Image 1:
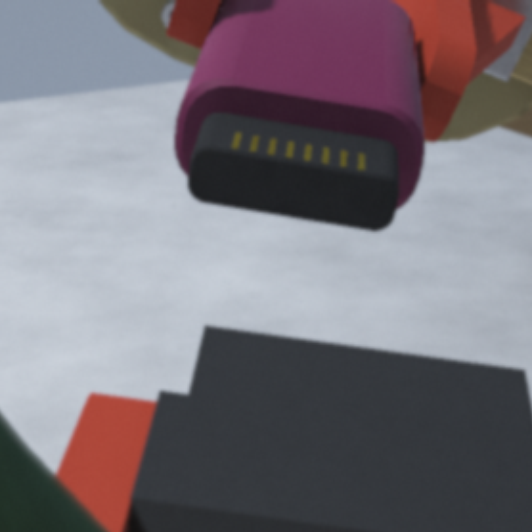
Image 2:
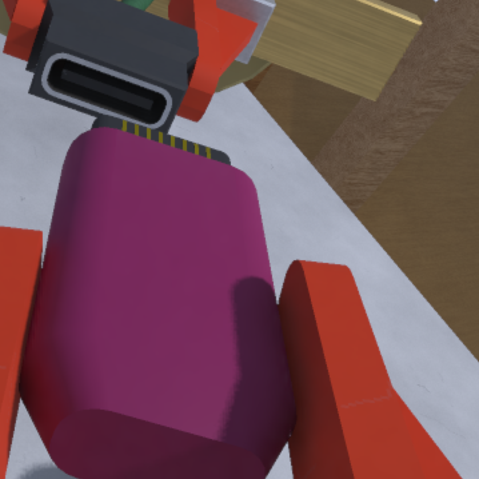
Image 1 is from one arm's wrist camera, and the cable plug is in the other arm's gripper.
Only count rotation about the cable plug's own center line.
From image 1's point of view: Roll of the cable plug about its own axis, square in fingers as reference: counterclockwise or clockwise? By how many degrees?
12° counterclockwise
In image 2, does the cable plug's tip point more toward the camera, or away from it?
away
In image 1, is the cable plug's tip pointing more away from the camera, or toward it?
toward
